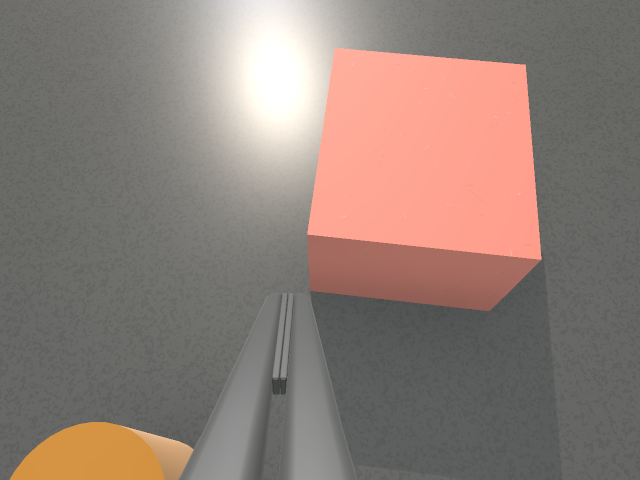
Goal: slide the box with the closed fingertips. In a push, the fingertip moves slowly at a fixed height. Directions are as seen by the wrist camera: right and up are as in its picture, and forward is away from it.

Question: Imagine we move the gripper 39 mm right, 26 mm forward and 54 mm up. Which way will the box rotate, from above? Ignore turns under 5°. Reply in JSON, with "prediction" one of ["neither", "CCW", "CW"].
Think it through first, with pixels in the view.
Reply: The push goes from (288, 299) to (398, 144).
In the view, it goes mostly up.
The center of mass is at (413, 182). Projected to the push's height, it's at (422, 155).
The push's line passes left of the center of mass.
Pushing up, left of the center of mass, turns it clockwise.
Answer: {"prediction": "CW"}
